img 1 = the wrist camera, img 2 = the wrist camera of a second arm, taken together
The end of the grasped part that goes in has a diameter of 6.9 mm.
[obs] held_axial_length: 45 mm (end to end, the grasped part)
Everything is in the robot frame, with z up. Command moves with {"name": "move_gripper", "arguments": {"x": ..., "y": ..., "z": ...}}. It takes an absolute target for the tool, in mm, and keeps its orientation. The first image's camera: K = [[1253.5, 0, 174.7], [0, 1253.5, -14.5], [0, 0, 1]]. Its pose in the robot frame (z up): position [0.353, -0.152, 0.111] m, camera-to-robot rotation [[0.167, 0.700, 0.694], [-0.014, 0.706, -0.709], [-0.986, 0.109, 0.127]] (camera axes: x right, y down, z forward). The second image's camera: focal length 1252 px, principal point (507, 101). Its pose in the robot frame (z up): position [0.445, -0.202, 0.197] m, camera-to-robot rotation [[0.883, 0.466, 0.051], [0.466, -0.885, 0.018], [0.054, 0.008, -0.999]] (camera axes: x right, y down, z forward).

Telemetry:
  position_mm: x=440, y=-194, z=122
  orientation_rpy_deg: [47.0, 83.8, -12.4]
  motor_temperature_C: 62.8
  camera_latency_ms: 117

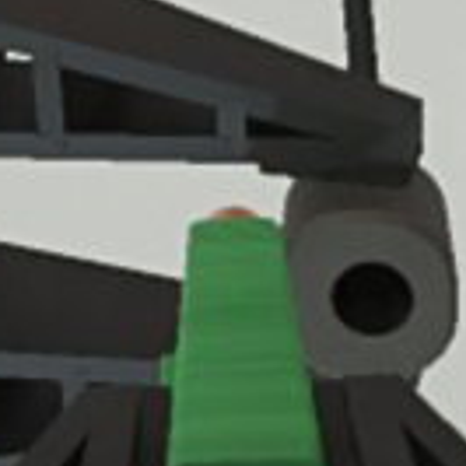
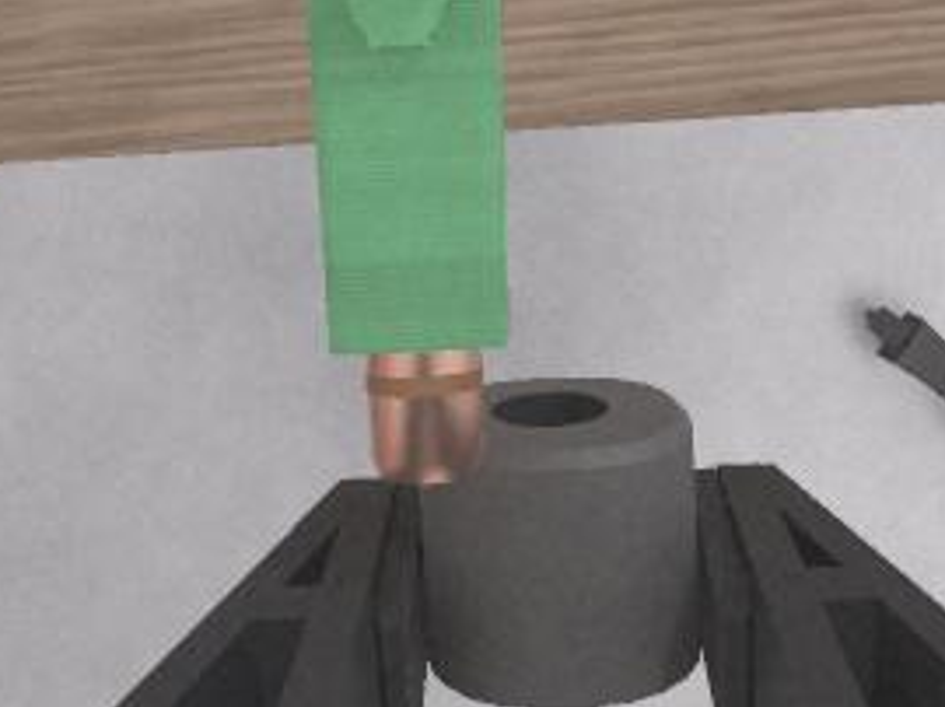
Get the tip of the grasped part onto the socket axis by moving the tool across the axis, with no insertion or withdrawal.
{"name": "move_gripper", "arguments": {"x": 447, "y": -189, "z": 109}}
